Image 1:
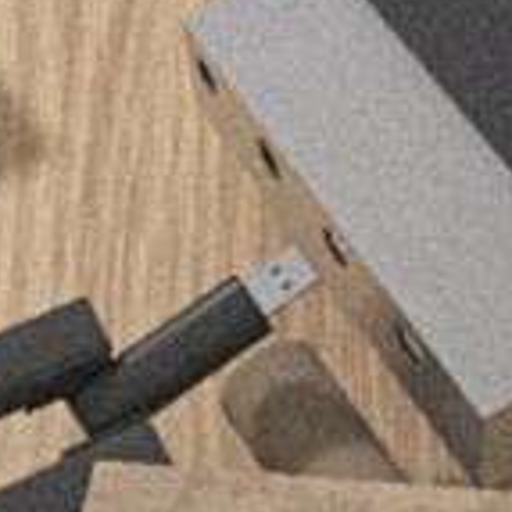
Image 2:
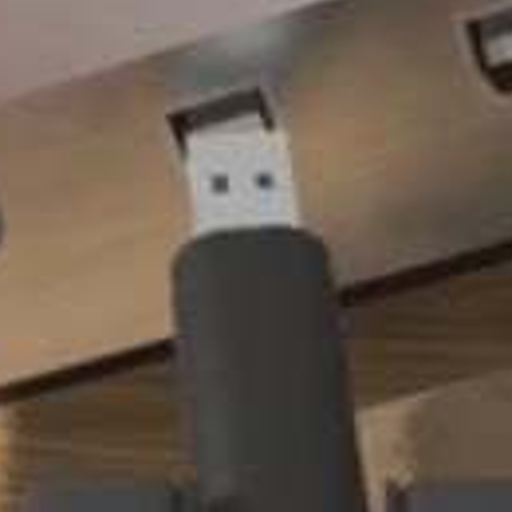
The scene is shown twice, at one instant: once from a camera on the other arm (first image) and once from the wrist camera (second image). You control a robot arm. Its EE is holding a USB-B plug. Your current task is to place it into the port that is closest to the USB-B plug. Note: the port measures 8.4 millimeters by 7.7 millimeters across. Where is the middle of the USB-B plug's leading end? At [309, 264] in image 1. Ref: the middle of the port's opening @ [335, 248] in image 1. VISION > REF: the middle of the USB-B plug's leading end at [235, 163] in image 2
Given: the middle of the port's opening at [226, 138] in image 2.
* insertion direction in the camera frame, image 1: [0.82, -0.42, 0.39]
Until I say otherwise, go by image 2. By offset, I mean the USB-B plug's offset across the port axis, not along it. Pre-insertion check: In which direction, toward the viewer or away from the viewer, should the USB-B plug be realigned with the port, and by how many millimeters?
Away from the viewer, 1.4 mm
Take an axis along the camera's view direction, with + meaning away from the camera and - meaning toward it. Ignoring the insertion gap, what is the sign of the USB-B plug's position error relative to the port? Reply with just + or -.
-
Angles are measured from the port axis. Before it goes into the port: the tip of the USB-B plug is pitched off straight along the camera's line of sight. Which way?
Toward the lens
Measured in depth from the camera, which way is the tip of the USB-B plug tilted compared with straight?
Toward the camera
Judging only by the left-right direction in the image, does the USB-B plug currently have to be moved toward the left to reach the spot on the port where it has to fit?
Yes
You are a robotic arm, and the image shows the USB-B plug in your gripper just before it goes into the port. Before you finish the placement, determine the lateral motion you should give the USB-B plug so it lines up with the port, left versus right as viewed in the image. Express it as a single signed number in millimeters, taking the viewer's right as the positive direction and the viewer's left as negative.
-0.7 mm
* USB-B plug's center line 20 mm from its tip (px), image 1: [219, 327]
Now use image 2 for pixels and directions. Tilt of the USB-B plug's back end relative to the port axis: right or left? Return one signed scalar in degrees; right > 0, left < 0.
5
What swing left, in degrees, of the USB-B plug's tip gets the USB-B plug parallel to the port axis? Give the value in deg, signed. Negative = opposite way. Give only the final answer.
-5
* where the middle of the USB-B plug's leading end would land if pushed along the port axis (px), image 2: [235, 124]
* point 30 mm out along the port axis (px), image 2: [229, 346]
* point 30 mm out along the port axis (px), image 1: [193, 321]
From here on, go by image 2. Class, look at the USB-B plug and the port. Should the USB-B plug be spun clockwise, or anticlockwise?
anticlockwise
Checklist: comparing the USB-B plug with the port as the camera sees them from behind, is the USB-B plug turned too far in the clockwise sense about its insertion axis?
Yes
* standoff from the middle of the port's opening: 6.3 mm
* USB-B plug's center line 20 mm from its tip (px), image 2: [260, 351]
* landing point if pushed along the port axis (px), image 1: [338, 249]
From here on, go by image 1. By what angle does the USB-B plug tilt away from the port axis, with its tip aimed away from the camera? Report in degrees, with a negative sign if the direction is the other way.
-13
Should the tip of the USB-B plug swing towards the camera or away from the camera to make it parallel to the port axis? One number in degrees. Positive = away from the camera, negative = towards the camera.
13
